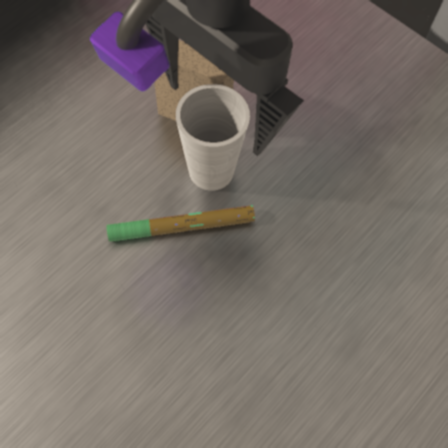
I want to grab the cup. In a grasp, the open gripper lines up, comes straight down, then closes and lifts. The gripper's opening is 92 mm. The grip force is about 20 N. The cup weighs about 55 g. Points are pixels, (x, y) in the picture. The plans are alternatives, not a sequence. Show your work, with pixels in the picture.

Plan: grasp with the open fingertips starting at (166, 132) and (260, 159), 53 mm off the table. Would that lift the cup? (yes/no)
Way in: clear.
The fingers overlap it by 46 mm from their tips.
Width at the pads: 60 mm
Once gripped, the pads press on it head-on.
Weight: about 55 g
Center of mass: (212, 145), 3 mm horizontally from the middle of where it's gripped
The pads can hold that.
Answer: yes

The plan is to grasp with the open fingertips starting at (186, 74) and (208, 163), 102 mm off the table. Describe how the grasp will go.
Way in: clear.
Between the pads: nothing. They close 3 mm short of it.
Answer: The fingers miss it, and close on air.

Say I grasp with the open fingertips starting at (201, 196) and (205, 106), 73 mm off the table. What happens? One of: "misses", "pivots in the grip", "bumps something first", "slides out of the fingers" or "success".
Way in: a finger hits the cup at (203, 88).
Answer: bumps something first
